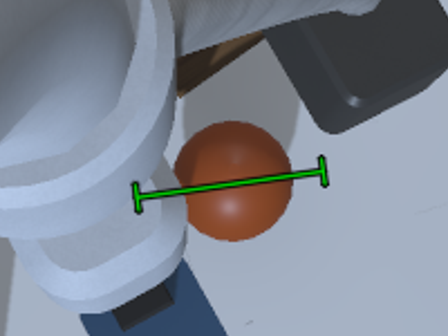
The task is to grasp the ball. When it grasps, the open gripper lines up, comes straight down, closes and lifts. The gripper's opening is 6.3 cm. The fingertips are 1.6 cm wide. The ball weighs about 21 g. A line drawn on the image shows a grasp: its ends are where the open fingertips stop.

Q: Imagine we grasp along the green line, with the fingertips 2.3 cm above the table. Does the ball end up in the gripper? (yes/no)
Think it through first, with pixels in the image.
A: Open fingertips: [137, 197] and [323, 171]
Way in: clear.
The fingers overlap it by 1.7 cm from their tips.
Width at the pads: 3.9 cm
Once gripped, the pads press on it about 10° from head-on.
Weight: about 21 g
Center of mass: [232, 181], 0.2 cm horizontally from the middle of where it's gripped
The pads can hold that.
Answer: yes
